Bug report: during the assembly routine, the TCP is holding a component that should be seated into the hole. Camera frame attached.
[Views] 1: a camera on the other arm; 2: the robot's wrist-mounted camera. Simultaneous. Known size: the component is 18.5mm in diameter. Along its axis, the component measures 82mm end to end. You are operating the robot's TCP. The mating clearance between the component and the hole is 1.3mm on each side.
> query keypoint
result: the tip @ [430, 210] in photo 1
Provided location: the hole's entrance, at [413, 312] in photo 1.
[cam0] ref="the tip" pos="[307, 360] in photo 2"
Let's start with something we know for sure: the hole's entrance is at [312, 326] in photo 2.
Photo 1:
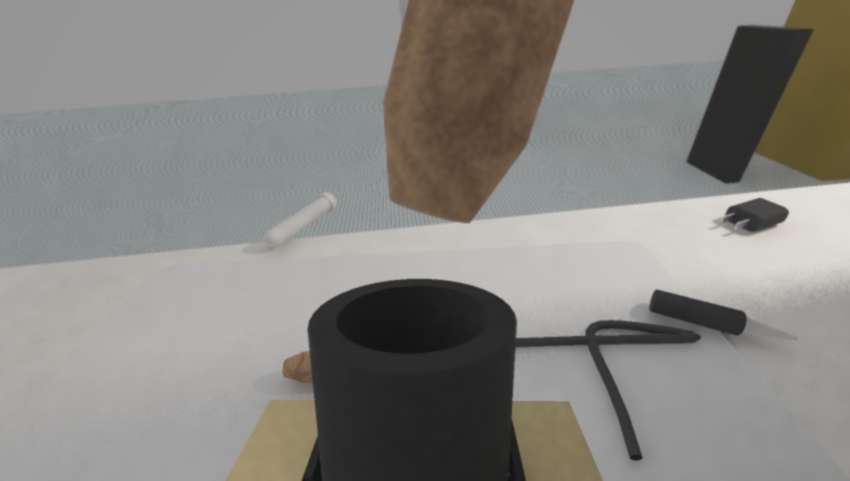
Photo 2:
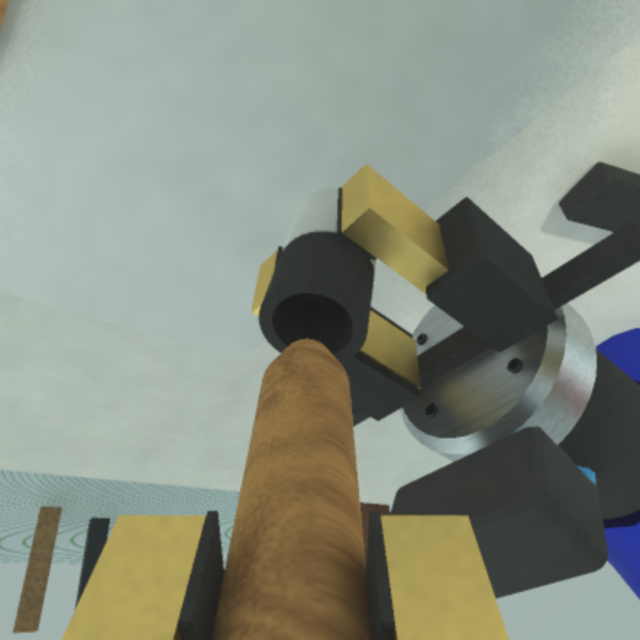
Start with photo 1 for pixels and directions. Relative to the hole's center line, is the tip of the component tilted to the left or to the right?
left

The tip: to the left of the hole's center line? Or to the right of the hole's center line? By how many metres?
0.0024 m right

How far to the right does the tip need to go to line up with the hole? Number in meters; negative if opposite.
-0.0024

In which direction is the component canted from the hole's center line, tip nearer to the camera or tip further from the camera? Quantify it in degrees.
2.4° nearer

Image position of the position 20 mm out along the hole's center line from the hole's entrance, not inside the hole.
[410, 166]

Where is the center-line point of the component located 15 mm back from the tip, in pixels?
[463, 94]

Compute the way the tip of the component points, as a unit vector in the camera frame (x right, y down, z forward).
[-0.28, 0.94, 0.18]

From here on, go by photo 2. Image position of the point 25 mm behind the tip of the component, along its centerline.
[303, 429]

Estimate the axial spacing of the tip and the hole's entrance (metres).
0.0143

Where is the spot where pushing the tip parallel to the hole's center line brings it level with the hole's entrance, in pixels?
[316, 320]

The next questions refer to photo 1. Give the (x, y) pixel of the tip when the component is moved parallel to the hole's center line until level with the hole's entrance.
[430, 311]
